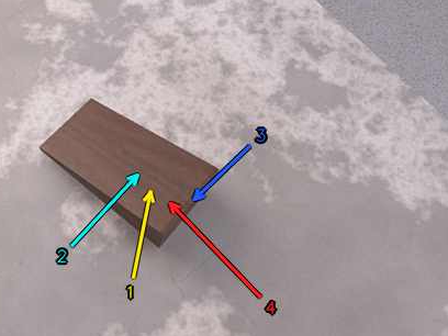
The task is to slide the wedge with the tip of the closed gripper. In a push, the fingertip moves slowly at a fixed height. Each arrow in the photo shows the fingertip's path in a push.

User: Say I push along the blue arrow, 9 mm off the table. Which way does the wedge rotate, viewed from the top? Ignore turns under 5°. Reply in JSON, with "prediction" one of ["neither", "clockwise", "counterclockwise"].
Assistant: {"prediction": "clockwise"}
